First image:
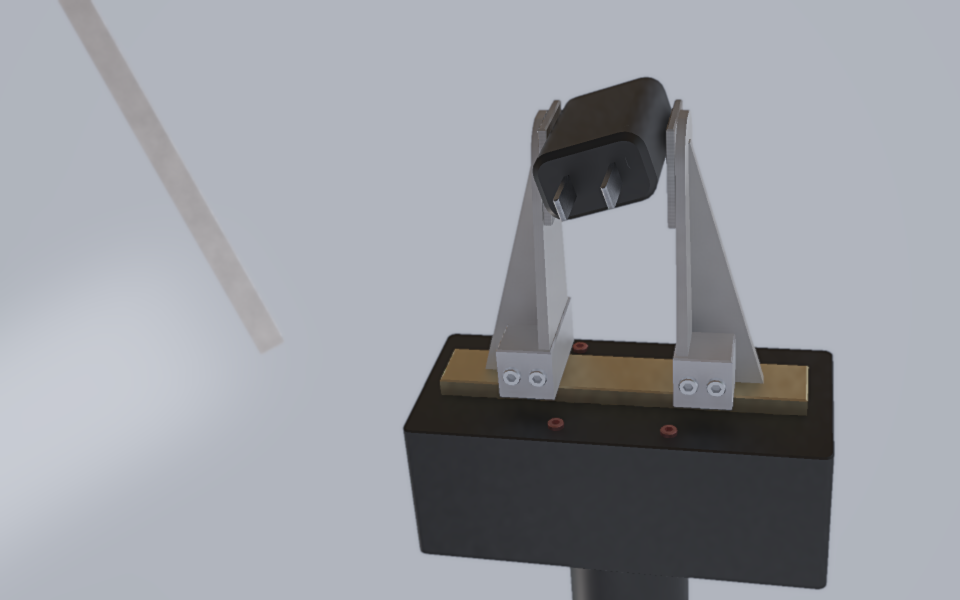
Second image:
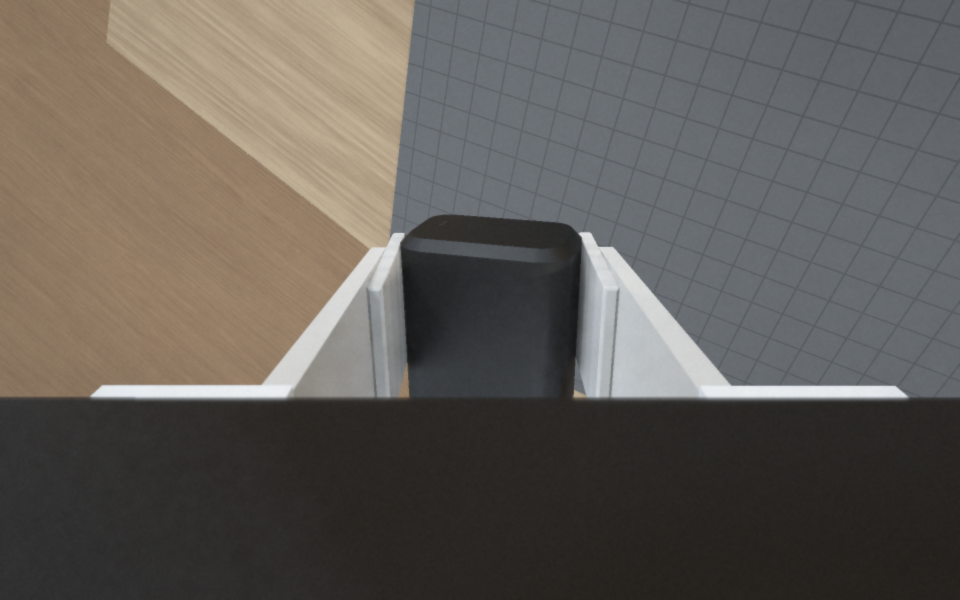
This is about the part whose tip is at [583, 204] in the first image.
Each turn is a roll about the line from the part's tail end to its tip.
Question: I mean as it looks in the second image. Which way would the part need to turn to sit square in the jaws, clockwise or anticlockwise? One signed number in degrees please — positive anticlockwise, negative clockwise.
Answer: +17
